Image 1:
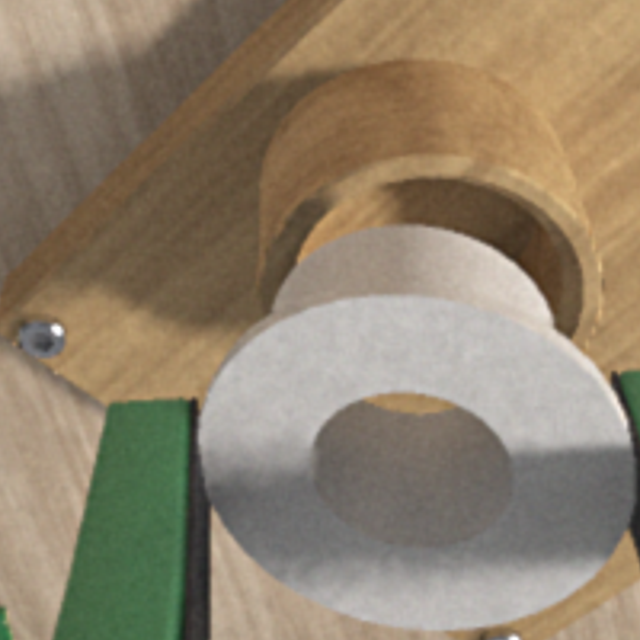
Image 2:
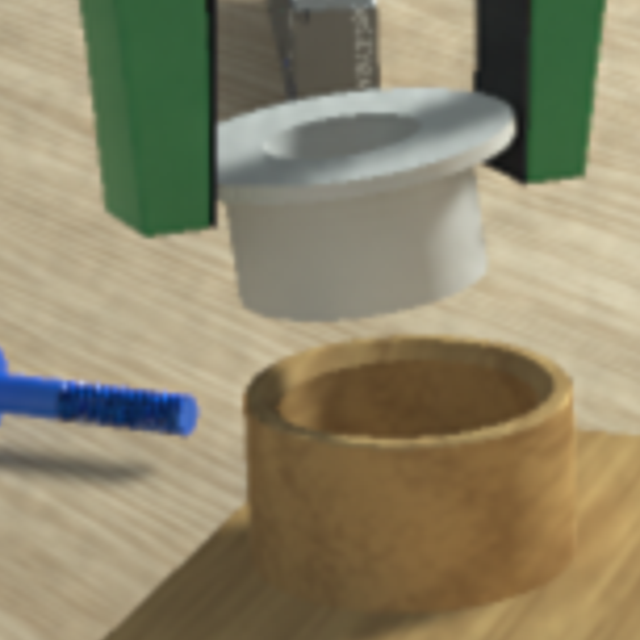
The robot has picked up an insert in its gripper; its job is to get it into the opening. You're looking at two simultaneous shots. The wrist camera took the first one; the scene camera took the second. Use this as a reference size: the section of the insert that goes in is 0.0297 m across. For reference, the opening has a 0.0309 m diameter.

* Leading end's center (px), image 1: (410, 343)
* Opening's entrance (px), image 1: (428, 298)
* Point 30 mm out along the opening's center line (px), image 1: (461, 514)
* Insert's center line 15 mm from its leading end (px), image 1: (410, 449)
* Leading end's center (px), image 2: (363, 279)
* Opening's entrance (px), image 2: (408, 387)
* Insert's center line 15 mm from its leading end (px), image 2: (345, 159)
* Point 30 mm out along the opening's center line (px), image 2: (399, 144)
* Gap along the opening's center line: 12.5 mm
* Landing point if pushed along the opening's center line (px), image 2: (366, 379)
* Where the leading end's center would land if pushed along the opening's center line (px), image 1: (400, 265)
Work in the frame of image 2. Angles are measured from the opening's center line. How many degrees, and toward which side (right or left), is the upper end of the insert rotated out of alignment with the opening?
6° to the left
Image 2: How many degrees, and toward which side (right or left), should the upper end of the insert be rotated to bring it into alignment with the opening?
6° to the right
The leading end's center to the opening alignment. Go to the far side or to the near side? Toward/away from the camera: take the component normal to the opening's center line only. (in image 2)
Near side
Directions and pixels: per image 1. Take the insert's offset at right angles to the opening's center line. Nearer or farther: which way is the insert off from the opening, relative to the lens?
Nearer
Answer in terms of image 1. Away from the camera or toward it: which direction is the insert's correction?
Away from the camera.
